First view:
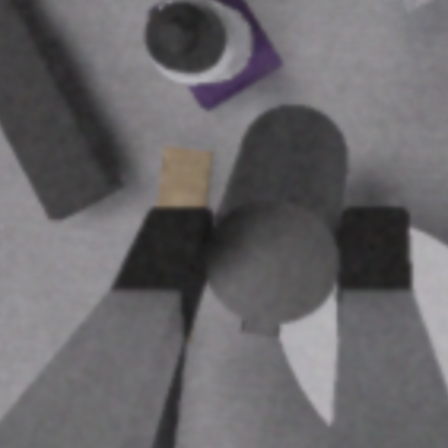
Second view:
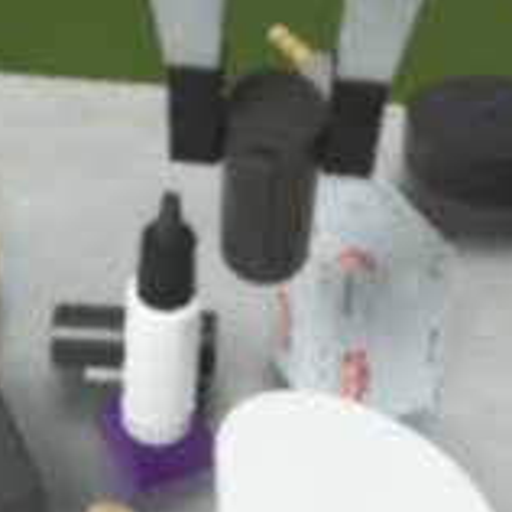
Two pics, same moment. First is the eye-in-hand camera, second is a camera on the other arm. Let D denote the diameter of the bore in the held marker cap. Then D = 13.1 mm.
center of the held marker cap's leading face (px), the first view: (294, 155)
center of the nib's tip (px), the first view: (170, 35)
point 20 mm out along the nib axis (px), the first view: (149, 32)
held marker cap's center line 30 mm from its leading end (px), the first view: (277, 233)
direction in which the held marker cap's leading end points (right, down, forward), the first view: [0.00, -0.37, 0.93]
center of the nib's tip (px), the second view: (171, 197)
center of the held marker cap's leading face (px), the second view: (264, 247)
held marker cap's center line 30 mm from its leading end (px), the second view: (272, 144)
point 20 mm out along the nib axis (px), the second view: (176, 113)
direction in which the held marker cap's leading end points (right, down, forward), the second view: [-0.02, 0.55, 0.83]
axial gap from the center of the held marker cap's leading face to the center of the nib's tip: 6 mm
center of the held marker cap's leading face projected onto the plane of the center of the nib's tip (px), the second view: (261, 271)
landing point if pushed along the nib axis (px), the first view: (295, 152)
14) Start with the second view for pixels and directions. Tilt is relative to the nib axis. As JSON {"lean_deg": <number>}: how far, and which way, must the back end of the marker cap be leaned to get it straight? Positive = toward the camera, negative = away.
{"lean_deg": -14}
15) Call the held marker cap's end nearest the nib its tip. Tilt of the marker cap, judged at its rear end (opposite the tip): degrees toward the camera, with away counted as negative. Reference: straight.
14°
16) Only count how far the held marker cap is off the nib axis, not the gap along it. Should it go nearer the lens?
No
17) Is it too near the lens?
Yes
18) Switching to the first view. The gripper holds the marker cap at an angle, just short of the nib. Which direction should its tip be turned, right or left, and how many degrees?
Left, 2 degrees
